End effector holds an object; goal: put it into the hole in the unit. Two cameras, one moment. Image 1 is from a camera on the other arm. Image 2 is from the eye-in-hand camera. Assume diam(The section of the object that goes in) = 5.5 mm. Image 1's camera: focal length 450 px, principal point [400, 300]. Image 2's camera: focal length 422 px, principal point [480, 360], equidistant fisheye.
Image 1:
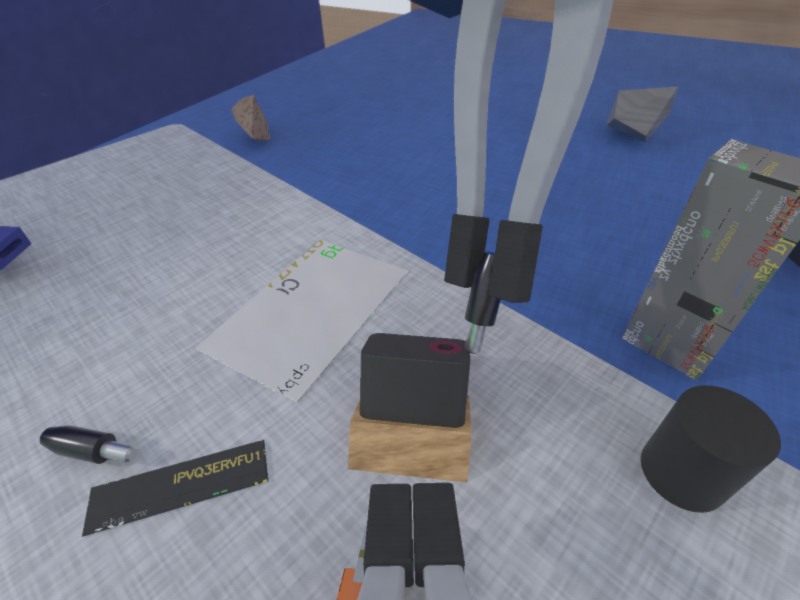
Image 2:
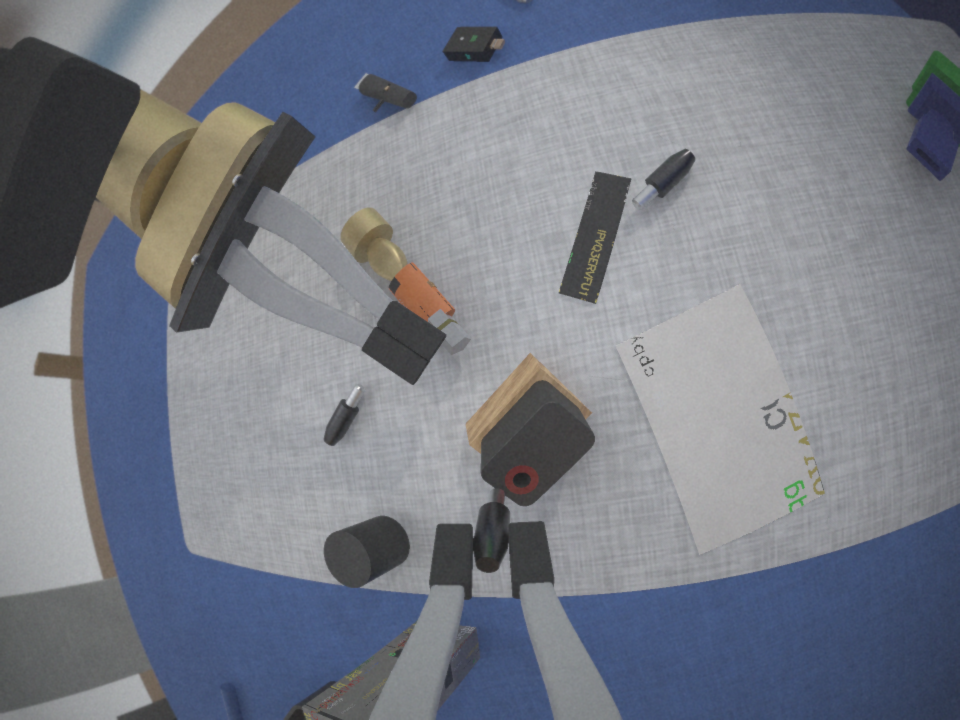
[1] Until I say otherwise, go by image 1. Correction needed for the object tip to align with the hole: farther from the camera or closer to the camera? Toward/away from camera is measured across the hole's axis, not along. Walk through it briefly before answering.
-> Image 1: leading end at [472, 351], hole at [445, 347]
Image 2: leading end at [497, 493], hole at [521, 480]
Let g be the gap along the axis, d the offset away from image 1's camera, and s the offset to the right in image 1
s ≈ 9.0 mm
In image 1 it looks -0.6 mm out along the axis: 0.94 g + 0.35 d - 0.01 s = -0.6
In image 2 it looks -8.7 mm across the axis (right is positive): 0.61 d - 0.79 s = -8.7
Solving: g = 0.4 mm, d = -2.6 mm
Final answer: Farther

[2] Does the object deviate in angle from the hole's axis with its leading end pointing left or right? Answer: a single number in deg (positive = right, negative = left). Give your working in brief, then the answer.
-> Leading end at [472, 351]
30 mm back along its center line: [492, 263]
If it were straight, that would be at [480, 261]
The difference has a component of 12.7 px right
At about 3.25 px/mm, that's 12.7 / 3.25 = 3.9 mm
Its back end leans asin(3.9 / 30) = 7° that way, so its leading end points left
Final answer: -7

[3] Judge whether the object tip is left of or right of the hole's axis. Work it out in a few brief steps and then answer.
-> Leading end at [472, 351], hole at [445, 347]
Gap along the axis ≈ 0.4 mm
Pushed straight in, it lands at [472, 352]
Its miss has a component of 27.1 px right
Scale that way ≈ 3.01 px/mm
Offset = 27.1 / 3.01 = 9.0 mm
Final answer: Right
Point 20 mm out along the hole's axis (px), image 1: [449, 290]
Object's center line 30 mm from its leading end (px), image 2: [488, 557]
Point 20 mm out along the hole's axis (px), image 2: [527, 514]
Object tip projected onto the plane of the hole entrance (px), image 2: [497, 492]

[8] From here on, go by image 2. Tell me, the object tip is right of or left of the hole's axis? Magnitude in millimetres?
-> Left, 8.5 mm
